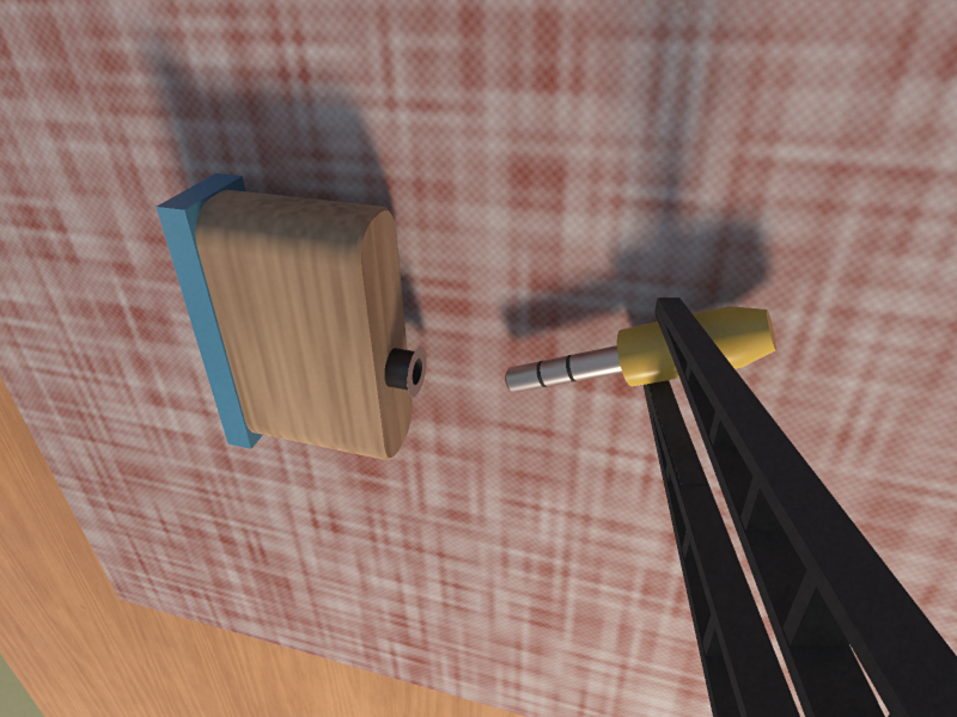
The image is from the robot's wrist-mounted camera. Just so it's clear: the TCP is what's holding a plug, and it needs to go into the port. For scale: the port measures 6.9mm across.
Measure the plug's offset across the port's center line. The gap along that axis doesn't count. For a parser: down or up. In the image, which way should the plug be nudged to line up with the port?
down

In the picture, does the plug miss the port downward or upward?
It misses upward in the picture.

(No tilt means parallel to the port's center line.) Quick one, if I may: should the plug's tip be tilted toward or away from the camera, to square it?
Toward

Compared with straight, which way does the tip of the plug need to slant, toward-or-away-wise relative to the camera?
Toward the camera

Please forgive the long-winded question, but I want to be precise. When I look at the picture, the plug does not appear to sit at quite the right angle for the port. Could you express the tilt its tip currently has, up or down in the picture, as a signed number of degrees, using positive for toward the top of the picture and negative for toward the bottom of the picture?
-18°

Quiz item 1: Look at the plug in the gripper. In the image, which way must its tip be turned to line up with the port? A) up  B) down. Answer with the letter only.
A

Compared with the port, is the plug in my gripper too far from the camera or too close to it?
It's too far from the camera.

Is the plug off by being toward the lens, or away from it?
Away from the lens, 2.1 mm.

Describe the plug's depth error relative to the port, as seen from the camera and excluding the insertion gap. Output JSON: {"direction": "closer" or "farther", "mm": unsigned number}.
{"direction": "farther", "mm": 2.1}
